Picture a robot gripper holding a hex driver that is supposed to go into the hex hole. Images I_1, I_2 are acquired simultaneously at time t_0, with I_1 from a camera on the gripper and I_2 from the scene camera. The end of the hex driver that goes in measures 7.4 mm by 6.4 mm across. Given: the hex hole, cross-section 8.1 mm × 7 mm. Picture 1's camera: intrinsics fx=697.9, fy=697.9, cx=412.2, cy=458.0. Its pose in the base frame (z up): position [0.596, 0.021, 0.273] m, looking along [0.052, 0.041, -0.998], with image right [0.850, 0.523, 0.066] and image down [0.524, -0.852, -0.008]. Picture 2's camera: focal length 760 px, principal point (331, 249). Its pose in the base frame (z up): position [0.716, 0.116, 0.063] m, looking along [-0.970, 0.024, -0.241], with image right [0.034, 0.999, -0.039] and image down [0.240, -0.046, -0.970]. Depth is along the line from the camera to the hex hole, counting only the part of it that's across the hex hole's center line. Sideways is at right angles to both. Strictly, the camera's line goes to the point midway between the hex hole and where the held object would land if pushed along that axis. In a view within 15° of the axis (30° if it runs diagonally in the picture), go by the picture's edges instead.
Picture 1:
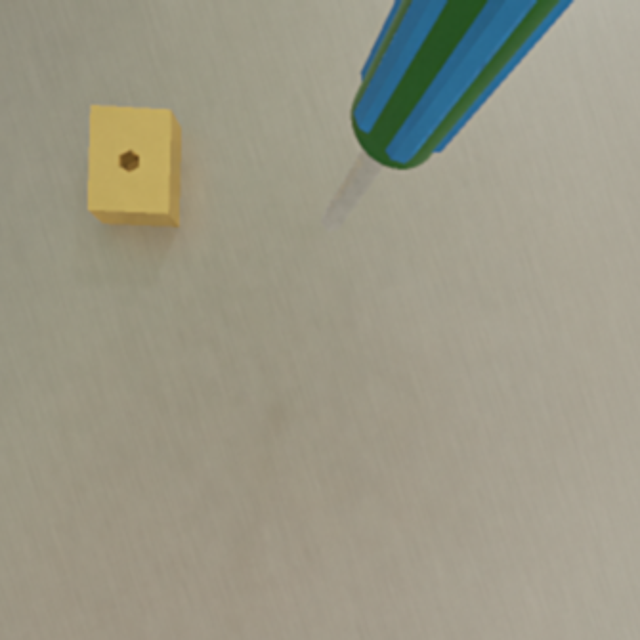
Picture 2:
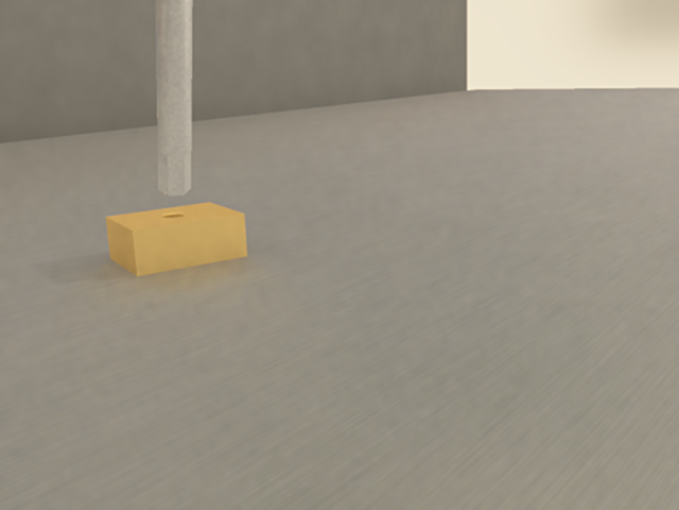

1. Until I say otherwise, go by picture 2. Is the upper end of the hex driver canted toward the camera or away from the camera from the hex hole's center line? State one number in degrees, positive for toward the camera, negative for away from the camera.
+14.2
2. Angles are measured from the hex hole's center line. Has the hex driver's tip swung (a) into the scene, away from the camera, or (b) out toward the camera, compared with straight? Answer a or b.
a
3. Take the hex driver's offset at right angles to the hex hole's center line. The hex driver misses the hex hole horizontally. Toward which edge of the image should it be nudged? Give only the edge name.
left
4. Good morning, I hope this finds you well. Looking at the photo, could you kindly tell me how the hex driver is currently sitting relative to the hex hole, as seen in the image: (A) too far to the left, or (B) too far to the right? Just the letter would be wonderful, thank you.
B
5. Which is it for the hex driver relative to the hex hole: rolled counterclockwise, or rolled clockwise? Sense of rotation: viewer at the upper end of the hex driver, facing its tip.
Clockwise
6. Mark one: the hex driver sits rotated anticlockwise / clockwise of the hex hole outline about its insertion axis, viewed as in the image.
clockwise
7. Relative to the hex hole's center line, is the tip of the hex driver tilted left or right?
Left
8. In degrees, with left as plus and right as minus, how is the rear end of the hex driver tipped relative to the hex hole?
-4.5°
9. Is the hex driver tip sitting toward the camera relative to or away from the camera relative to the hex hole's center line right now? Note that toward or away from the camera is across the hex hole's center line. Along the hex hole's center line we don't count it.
Toward
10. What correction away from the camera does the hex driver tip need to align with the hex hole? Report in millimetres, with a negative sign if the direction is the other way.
+78.8
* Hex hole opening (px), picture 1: (128, 160)
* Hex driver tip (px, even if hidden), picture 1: (330, 221)
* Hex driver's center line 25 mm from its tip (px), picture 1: (347, 195)
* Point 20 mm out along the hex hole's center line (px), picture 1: (108, 134)
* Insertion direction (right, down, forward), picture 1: [-0.07, 0.01, 1.00]
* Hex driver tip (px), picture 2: (174, 191)
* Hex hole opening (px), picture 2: (172, 215)
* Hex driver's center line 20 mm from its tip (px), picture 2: (174, 106)
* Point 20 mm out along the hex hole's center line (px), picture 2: (167, 155)
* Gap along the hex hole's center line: 20.5 mm
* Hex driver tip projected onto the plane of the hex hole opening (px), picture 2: (182, 276)
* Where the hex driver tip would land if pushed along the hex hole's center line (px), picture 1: (333, 240)
